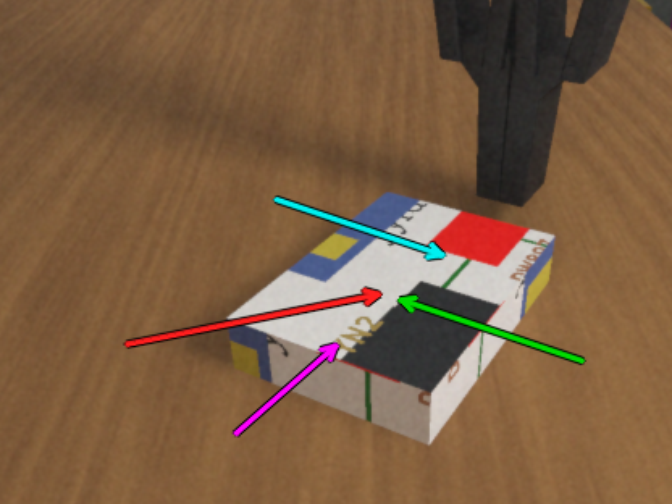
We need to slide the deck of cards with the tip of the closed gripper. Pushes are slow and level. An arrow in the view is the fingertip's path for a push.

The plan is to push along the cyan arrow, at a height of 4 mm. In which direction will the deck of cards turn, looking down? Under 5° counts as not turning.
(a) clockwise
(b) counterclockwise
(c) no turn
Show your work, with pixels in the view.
The push goes from (276, 199) to (441, 254).
In the view, it goes mostly right.
The center of mass is at (404, 297). Projected to the push's height, it's at (404, 309).
The push's line passes above the center of mass.
Pushing right, above the center of mass, turns it clockwise.
Answer: a
